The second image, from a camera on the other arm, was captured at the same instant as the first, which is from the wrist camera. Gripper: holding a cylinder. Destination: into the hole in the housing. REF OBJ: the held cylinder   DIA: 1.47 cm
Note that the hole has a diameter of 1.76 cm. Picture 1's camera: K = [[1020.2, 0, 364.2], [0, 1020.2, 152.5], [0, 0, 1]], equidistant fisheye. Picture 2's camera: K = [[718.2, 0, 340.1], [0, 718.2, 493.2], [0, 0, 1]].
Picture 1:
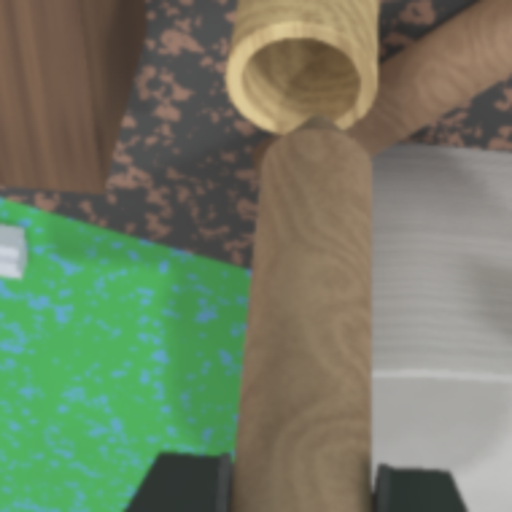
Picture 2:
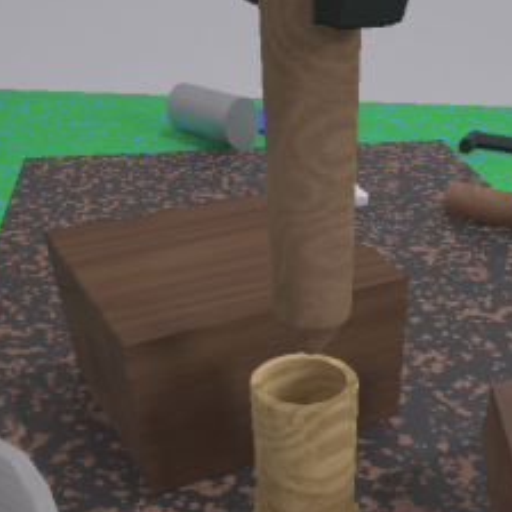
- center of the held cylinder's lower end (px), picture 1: (319, 123)
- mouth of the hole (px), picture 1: (301, 84)
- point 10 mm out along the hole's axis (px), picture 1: (296, 131)
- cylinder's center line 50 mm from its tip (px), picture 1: (304, 442)
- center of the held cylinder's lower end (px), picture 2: (311, 350)
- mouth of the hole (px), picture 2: (304, 380)
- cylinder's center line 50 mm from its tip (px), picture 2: (310, 53)
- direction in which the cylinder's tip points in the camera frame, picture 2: [-0.02, 0.75, 0.66]
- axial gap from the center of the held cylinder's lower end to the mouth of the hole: 8.3 mm
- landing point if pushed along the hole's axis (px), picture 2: (312, 387)
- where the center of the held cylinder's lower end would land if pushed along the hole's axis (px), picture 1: (322, 84)
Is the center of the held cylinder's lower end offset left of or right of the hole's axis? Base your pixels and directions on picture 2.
right
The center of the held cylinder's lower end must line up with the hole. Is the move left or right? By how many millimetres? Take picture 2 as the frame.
left, 1.6 mm
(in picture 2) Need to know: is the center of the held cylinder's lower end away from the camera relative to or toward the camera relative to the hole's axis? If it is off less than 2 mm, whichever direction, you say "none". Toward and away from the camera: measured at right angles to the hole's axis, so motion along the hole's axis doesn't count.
toward
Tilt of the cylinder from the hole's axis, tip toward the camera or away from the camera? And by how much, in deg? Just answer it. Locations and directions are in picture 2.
away, 0.5°
